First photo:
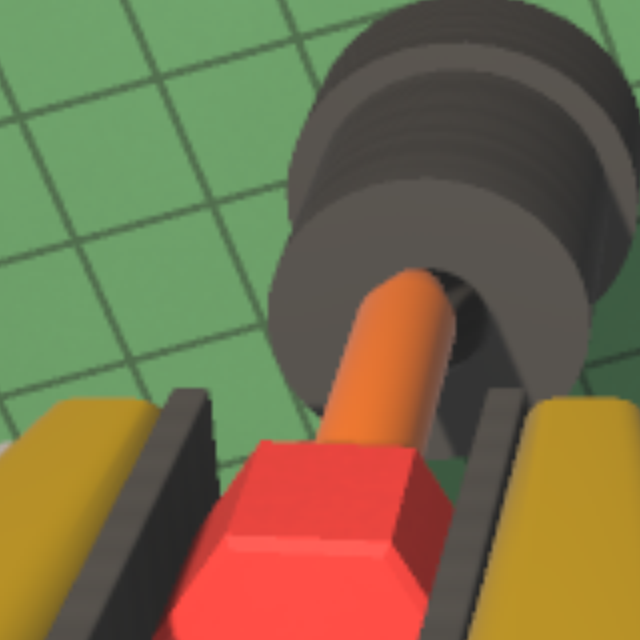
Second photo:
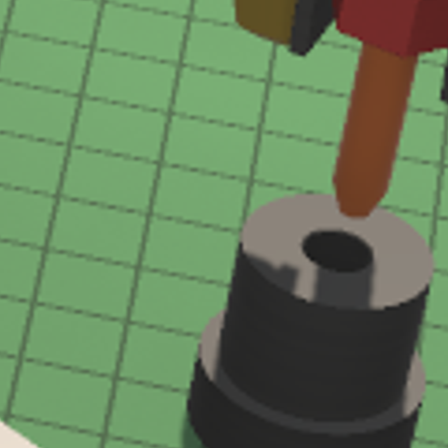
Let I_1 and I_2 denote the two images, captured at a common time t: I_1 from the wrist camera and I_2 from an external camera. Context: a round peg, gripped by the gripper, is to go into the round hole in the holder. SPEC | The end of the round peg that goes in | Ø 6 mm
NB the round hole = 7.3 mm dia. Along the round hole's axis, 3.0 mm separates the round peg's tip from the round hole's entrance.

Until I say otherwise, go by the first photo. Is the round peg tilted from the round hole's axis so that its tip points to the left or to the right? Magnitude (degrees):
0°
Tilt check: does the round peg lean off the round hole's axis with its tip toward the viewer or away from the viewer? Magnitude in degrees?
0°
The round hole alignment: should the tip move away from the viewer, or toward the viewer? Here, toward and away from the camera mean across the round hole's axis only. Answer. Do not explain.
away
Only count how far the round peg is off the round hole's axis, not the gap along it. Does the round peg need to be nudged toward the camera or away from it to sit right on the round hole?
Away from it
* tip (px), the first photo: [415, 292]
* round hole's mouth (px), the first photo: [429, 322]
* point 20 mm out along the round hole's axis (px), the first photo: [374, 518]
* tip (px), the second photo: [354, 209]
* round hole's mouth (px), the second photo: [337, 250]
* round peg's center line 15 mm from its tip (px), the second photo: [379, 96]
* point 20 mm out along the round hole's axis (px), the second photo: [371, 99]
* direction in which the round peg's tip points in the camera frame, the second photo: [-0.03, 0.82, 0.57]
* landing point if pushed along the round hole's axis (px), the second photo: [349, 232]
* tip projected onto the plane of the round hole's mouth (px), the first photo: [423, 267]
